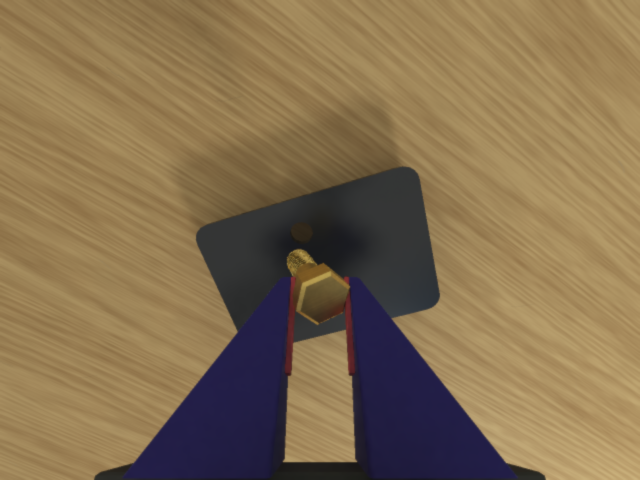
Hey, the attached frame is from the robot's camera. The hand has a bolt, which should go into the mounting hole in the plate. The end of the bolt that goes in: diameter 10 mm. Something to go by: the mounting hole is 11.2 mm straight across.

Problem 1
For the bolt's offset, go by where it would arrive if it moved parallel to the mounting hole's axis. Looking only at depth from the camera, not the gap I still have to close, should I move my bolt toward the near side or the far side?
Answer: Toward the near side.
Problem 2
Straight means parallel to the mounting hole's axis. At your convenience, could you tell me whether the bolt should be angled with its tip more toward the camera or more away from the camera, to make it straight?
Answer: Toward
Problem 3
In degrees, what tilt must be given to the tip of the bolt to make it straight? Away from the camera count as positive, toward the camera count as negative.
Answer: -5°
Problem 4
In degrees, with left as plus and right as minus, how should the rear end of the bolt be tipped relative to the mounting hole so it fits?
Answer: +18°
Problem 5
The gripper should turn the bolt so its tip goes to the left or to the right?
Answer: So the tip goes to the right.
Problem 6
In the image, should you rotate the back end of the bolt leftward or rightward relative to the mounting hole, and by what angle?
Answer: Leftward, 18°
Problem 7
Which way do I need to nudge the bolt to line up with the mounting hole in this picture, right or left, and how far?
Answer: Left, 1 mm
